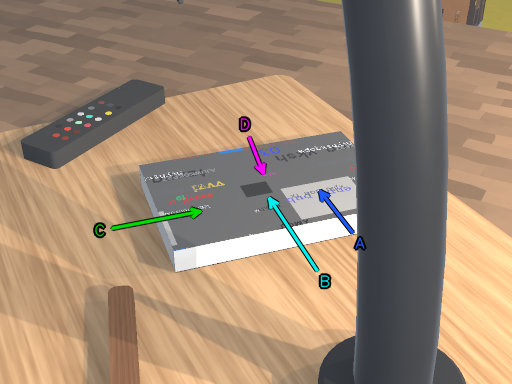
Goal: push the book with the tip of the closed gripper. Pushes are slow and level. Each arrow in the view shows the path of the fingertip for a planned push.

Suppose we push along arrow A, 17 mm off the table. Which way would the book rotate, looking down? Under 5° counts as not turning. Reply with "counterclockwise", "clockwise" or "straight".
counterclockwise
